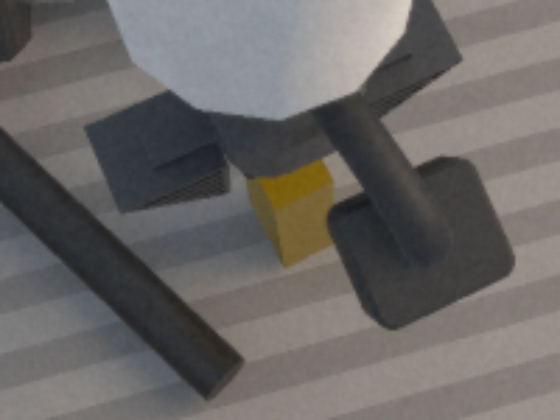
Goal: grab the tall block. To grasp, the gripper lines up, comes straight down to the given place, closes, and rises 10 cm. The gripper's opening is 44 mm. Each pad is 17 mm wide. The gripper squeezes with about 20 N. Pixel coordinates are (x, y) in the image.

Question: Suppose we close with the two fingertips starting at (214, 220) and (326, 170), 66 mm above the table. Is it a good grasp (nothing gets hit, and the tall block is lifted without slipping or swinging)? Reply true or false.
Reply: true
